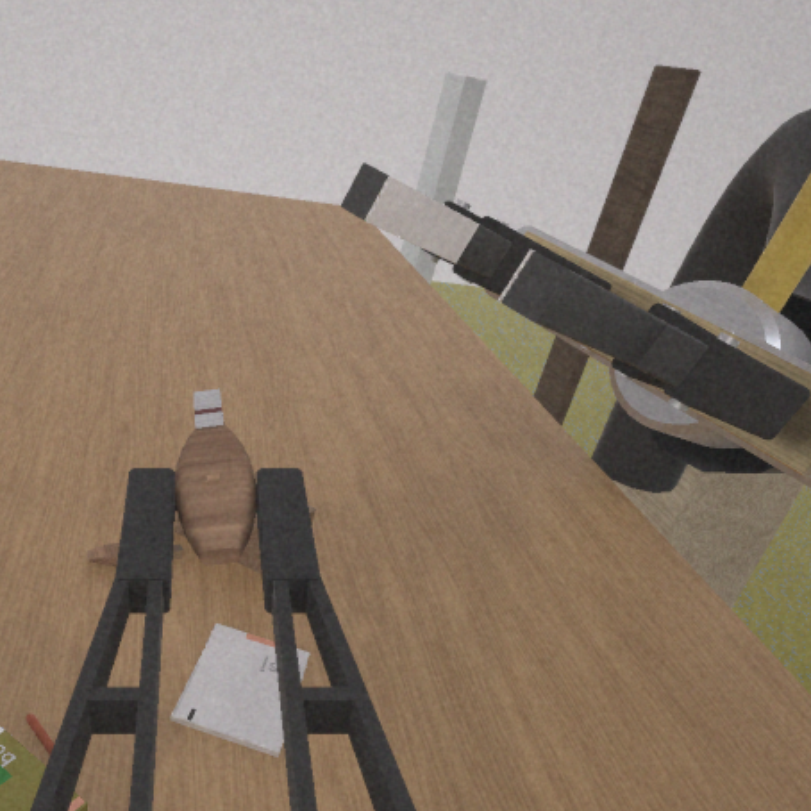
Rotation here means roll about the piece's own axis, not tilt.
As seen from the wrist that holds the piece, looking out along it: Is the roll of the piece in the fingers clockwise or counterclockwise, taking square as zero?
counterclockwise
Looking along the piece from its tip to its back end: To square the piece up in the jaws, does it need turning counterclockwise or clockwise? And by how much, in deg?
counterclockwise, 7°
